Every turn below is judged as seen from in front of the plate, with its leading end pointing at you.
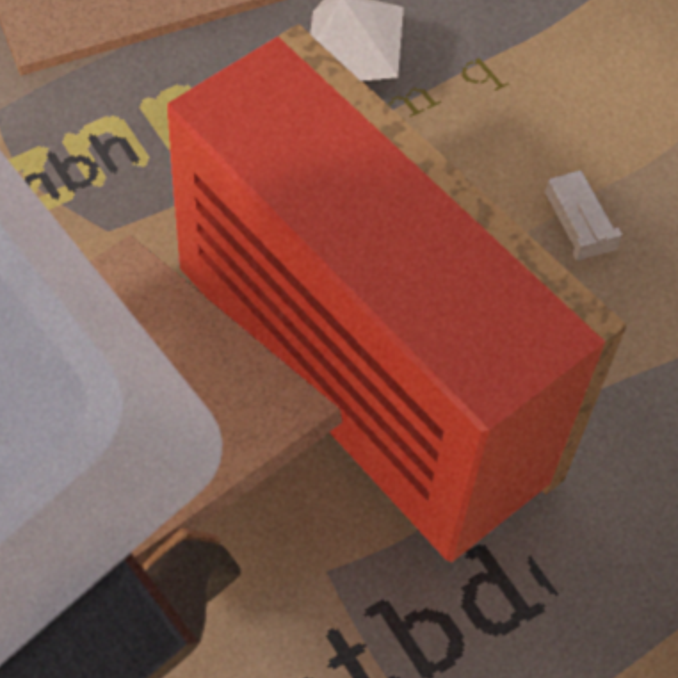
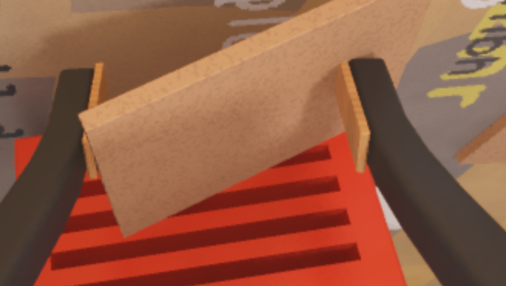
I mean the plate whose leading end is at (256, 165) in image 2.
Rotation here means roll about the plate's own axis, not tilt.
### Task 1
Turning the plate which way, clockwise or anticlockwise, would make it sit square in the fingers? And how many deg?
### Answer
anticlockwise, 25°
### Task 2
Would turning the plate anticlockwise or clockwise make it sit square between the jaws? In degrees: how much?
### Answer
anticlockwise, 25°
